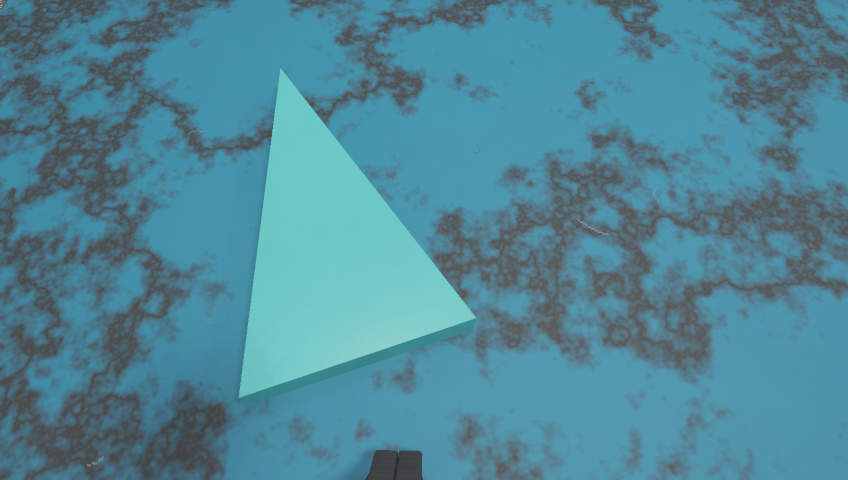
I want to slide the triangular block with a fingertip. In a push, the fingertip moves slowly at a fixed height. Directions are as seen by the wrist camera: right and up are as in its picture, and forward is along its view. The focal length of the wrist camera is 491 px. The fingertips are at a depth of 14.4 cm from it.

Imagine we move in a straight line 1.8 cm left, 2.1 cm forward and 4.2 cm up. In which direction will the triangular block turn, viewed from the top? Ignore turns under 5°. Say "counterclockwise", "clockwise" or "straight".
straight

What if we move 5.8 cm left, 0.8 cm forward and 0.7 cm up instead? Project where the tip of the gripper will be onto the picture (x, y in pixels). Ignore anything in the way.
[212, 427]

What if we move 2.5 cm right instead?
[482, 462]
